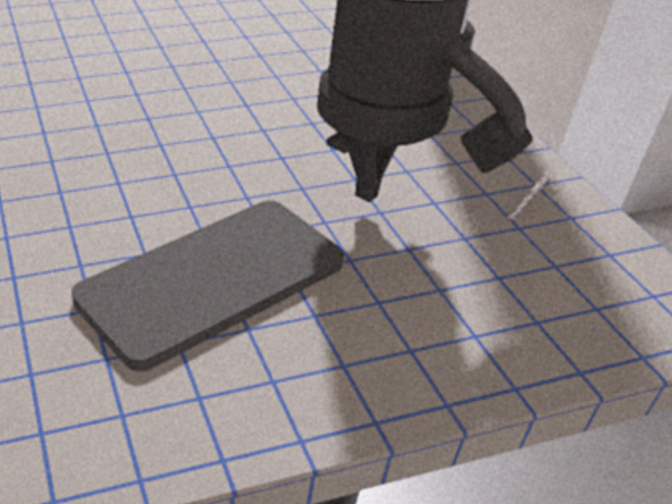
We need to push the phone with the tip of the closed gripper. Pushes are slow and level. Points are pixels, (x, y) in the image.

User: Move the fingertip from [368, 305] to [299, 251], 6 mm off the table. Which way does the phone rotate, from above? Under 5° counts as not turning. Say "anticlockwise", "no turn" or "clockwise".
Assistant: anticlockwise

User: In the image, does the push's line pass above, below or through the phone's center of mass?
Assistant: Above it

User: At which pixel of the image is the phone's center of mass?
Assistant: [211, 276]
